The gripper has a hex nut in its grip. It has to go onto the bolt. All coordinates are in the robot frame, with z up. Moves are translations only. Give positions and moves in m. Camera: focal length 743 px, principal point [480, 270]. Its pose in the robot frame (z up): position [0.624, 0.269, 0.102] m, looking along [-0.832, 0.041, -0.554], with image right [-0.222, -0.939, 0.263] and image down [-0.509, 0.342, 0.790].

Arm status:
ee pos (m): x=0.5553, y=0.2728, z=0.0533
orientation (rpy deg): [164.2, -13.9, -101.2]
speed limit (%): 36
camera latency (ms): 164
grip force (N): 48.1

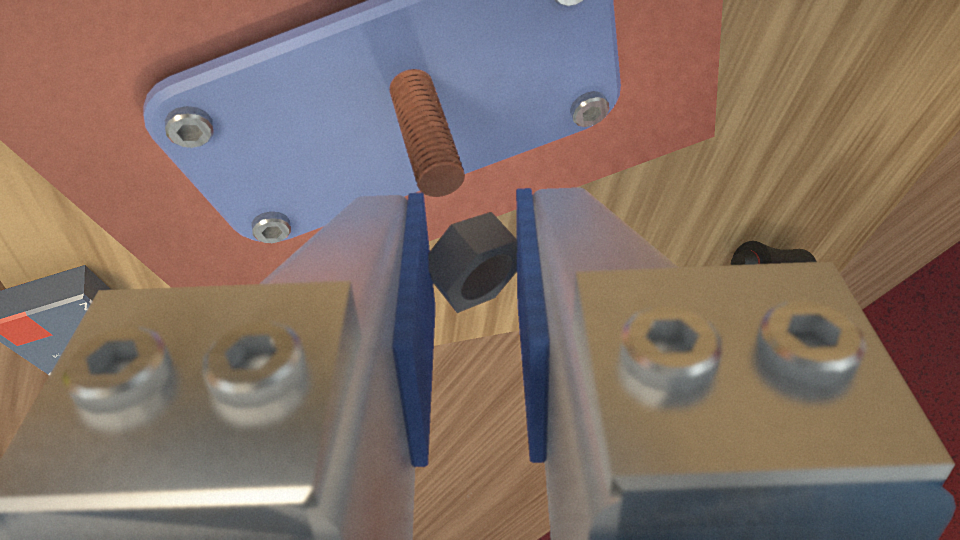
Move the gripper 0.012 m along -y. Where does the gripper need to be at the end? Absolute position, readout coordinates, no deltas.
x=0.5553, y=0.2608, z=0.0533
